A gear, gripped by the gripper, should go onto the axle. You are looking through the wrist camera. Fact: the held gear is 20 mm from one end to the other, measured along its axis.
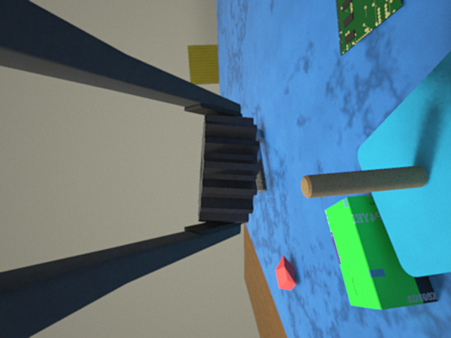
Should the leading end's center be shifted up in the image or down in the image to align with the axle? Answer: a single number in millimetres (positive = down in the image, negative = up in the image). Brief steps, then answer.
Leading end at (246,170), axle at (304,186)
Gap along the axis ≈ 29.6 mm
Pushed straight on, it lands at (309,165)
Its miss has a component of 21.2 px up in the image
Scale that way ≈ 2.11 px/mm
Offset = 21.2 / 2.11 = 10.0 mm
=> 10.0
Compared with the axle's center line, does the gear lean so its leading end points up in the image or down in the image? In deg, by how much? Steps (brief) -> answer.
Leading end at (246,170)
20 mm back along its center line: (201,167)
If it were straight, that would be at (201,174)
The difference has a component of 6.3 px up in the image
At about 2.28 px/mm, that's 6.3 / 2.28 = 2.8 mm
Its tail end leans asin(2.8 / 20) = 8° that way, so its leading end points down in the image
=> 8 deg down
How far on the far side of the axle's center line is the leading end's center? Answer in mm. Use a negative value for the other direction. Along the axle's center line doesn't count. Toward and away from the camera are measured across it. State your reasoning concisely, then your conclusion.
Leading end at (246,170), axle at (304,186)
Gap along the axis ≈ 29.6 mm
Pushed straight on, it lands at (309,165)
Its miss has a component of 7.3 px closer to the camera
Scale that way ≈ 0.87 px/mm
Offset = 7.3 / 0.87 = 8.4 mm
=> -8.4
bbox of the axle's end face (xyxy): [300, 177, 308, 196]
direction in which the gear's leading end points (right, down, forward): [0.99, 0.06, 0.12]
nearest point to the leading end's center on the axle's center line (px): (245,192)
